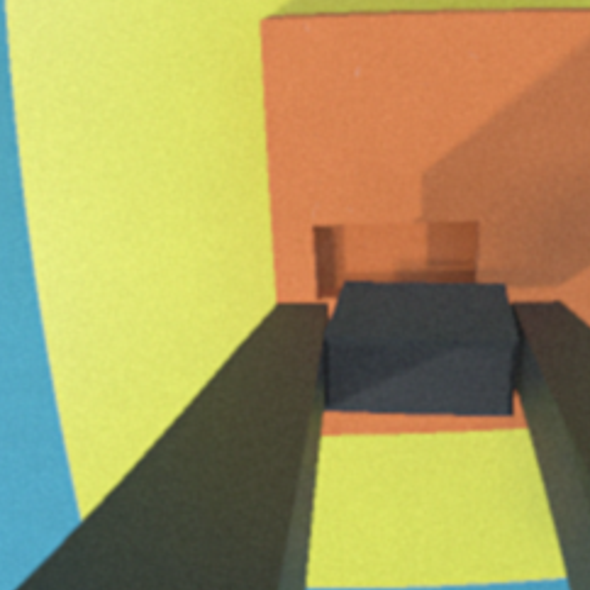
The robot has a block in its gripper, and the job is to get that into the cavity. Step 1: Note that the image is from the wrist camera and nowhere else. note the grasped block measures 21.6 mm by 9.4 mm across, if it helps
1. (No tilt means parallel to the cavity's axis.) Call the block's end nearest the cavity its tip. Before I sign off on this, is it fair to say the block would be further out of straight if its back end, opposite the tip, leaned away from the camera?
No
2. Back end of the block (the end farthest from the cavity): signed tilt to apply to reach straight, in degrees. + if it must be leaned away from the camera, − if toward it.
4°
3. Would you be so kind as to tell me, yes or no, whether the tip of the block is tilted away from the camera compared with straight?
Yes
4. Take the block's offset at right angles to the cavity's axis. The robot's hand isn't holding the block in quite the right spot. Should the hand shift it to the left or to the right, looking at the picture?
It should shift it to the left.
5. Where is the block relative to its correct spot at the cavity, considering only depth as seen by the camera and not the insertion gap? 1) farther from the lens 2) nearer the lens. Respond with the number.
1
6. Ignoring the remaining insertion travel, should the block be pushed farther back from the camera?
No.
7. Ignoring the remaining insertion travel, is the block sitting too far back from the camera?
Yes.
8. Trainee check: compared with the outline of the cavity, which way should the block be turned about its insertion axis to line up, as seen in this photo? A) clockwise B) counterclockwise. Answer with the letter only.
B
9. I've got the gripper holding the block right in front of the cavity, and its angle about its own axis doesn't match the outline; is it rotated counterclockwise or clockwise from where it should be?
It's rotated 2° clockwise from where it should be.
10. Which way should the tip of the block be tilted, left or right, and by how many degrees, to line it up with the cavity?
Left, 4 degrees
